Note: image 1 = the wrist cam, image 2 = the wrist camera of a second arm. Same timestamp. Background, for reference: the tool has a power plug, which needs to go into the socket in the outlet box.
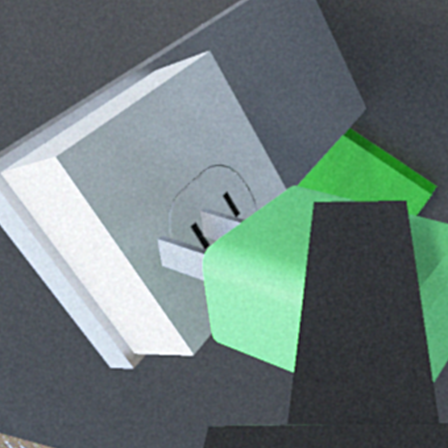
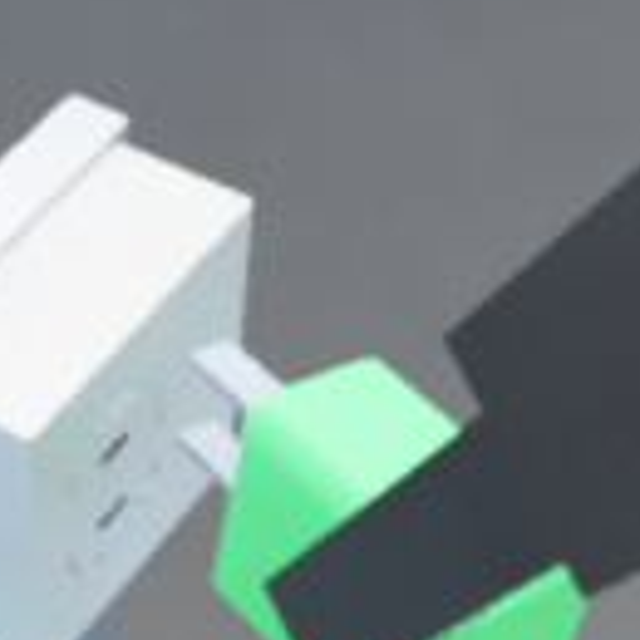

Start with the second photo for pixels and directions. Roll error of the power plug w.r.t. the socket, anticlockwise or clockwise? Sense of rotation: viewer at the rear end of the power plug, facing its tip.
clockwise
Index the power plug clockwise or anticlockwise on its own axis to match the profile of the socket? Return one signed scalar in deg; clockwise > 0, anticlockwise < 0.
-10
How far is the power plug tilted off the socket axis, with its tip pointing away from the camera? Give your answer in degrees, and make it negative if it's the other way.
16
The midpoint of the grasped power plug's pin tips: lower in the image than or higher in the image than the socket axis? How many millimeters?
15.7 mm higher
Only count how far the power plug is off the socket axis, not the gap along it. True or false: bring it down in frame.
True
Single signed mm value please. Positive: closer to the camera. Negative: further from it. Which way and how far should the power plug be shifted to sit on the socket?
-8.4
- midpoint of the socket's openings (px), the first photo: x=216, y=219
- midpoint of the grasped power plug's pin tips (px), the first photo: x=182, y=235
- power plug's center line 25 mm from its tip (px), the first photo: x=281, y=267
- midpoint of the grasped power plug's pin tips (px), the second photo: x=200, y=390
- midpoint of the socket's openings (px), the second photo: x=113, y=481
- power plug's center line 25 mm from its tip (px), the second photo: x=321, y=502
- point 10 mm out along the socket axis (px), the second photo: x=175, y=512
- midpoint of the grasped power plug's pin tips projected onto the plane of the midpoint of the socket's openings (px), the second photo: x=143, y=364
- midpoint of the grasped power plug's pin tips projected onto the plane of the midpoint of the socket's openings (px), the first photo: x=156, y=239
